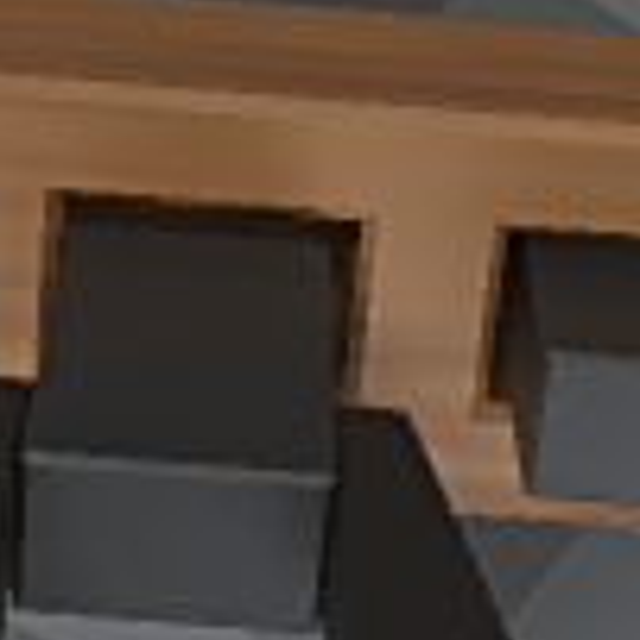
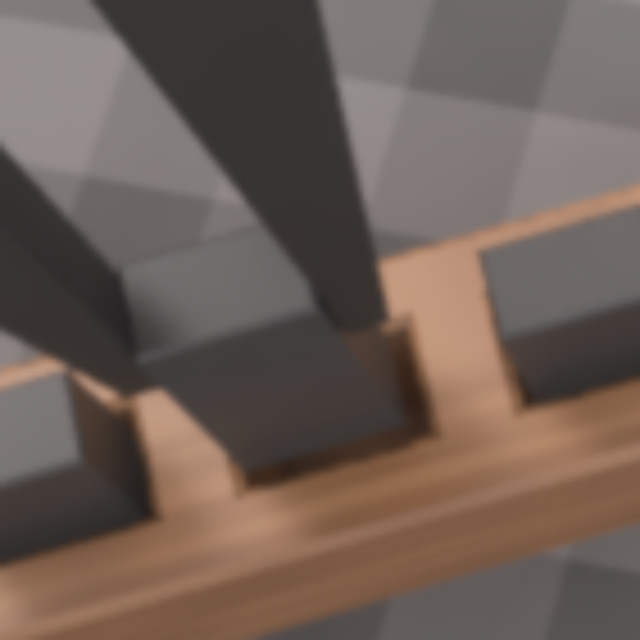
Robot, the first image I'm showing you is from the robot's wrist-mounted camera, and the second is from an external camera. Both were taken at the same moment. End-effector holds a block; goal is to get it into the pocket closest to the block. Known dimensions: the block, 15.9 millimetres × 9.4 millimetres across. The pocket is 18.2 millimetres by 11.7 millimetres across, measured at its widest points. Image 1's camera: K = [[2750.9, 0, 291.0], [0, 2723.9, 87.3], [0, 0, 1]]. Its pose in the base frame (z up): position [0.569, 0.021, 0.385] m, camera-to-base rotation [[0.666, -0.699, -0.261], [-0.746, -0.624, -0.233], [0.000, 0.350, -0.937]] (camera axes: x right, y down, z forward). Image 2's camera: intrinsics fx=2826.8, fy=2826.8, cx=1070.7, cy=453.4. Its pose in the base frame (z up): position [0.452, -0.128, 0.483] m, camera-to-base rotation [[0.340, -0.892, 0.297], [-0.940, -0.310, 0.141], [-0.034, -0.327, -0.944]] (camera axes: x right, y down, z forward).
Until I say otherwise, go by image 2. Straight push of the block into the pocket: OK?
Yes. It's lined up and straight, so slide it straight in.
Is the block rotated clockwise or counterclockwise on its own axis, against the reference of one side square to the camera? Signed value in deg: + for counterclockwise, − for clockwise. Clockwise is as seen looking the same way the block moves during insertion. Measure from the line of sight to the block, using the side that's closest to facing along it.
-24
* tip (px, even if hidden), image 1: (192, 300)
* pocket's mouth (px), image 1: (204, 301)
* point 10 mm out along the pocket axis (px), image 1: (198, 374)
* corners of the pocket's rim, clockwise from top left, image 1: (59, 202), (362, 226), (344, 398), (48, 375)
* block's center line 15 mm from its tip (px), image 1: (183, 414)
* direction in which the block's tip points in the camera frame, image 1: [0.00, -0.35, 0.94]
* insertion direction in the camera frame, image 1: [0.00, -0.35, 0.94]
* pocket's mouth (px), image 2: (324, 404)
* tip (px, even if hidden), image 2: (316, 405)
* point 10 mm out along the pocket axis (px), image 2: (293, 367)
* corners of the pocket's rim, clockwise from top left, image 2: (218, 376), (404, 322), (431, 432), (242, 488)
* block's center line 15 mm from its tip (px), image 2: (268, 348)
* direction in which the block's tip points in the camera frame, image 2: [0.03, 0.32, 0.95]
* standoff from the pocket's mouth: 0.2 mm
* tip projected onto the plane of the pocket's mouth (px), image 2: (317, 405)
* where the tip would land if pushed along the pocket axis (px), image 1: (192, 299)
